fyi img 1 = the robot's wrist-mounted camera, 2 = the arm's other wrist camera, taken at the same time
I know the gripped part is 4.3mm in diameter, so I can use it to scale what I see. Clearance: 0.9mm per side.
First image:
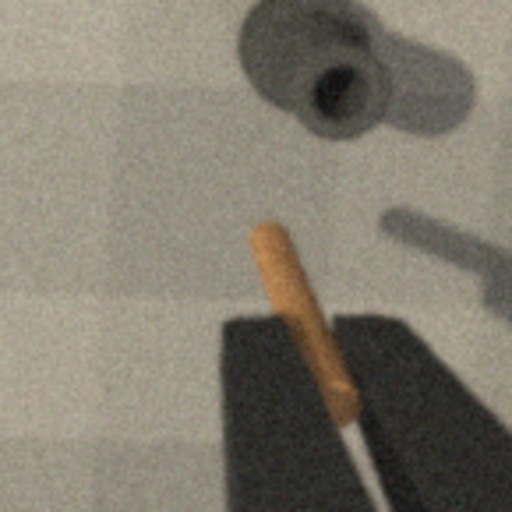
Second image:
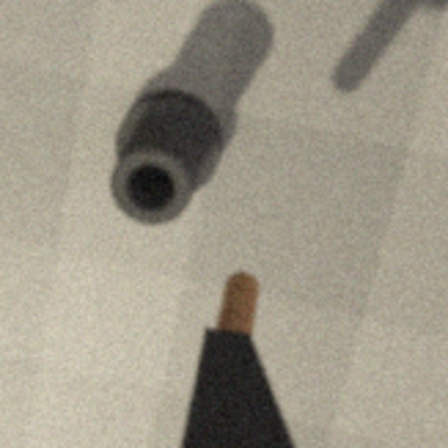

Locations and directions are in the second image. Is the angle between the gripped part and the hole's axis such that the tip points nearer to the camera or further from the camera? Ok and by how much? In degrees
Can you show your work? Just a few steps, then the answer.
If it were straight, the gripped part would be seen about 25° from end-on
It's seen about 28° from end-on
Its rear end leans 28 - 25 = 3° further from the camera, so its tip points nearer to the camera
=> 3° nearer

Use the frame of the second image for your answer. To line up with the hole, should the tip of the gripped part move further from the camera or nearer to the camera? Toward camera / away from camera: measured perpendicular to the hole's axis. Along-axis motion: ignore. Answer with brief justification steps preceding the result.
The second image: tip at [242, 286], hole at [150, 187]
The first image: tip at [269, 239], hole at [342, 94]
Let g be the gap along the axis, d the offset away from the second image's camera, and s the offset to the right in the second image
s ≈ 14.5 mm
In the second image it looks 6.8 mm out along the axis: 0.37 g + 0.92 d - 0.12 s = 6.8
In the first image it looks 6.6 mm out along the axis: 0.39 g - 0.69 d + 0.61 s = 6.6
Solving: g = 6.2 mm, d = 6.8 mm
=> Nearer

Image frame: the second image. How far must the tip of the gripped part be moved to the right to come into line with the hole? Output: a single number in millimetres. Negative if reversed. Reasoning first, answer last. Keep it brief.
Tip at [242, 286], hole at [150, 187]
Gap along the axis ≈ 6.1 mm
Pushed straight in, it lands at [245, 266]
Its miss has a component of 114.0 px to the right
Scale that way ≈ 7.84 px/mm
Offset = 114.0 / 7.84 = 14.5 mm
=> -14.5
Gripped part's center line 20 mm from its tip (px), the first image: [303, 324]
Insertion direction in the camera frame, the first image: [-0.04, -0.22, 0.97]
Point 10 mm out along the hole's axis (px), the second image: [138, 215]
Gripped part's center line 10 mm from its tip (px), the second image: [234, 326]
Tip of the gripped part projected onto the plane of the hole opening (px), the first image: [257, 217]
